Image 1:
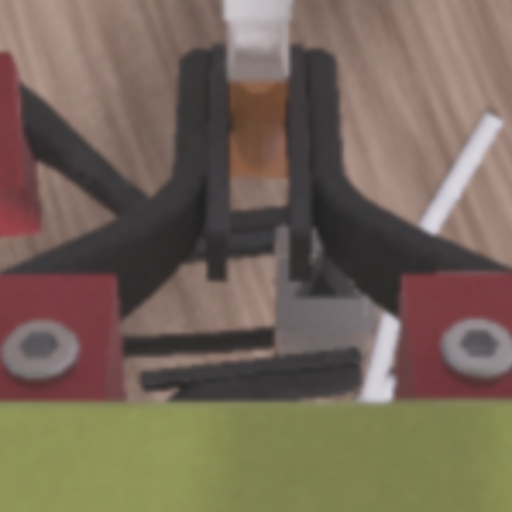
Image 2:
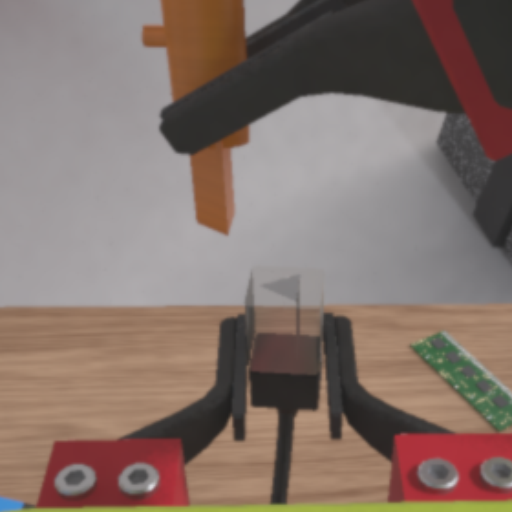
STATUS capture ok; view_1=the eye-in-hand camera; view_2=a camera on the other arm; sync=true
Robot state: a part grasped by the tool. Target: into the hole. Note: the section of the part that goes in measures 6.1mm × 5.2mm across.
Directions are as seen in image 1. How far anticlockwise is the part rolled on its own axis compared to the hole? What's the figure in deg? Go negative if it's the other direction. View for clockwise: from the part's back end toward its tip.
-1

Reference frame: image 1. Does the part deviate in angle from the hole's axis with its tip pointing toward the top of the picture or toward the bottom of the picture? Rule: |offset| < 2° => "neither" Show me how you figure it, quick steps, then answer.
Tip at [258, 162]
30 mm back along its center line: [258, 57]
If it were straight, that would be at [258, 57]
The difference has a component of 0.0 px toward the top of the picture
At about 10.96 px/mm, that's 0.0 / 10.96 = 0.0 mm
Its back end leans asin(0.0 / 30) = 0° that way
Answer: neither

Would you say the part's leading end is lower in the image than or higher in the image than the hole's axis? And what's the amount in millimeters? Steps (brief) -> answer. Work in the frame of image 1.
Tip at [258, 162], hole at [326, 278]
Gap along the axis ≈ 16.5 mm
Pushed straight in, it lands at [258, 205]
Its miss has a component of 73.1 px toward the top of the picture
Scale that way ≈ 8.55 px/mm
Offset = 73.1 / 8.55 = 8.5 mm
Answer: Higher, 8.5 mm

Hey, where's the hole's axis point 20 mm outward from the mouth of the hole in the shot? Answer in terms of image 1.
[334, 233]

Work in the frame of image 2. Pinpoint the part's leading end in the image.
[220, 224]

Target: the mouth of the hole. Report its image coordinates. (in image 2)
[285, 286]

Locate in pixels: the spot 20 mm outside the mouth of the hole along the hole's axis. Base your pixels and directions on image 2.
[283, 178]

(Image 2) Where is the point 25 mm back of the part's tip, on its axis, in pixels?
[206, 53]

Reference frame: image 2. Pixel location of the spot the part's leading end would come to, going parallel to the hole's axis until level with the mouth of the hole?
[227, 312]

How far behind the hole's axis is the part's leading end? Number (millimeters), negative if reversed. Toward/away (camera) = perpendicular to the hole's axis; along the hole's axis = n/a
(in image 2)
-6.3

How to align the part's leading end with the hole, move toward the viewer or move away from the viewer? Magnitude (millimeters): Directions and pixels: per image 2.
Away, 6.3 mm
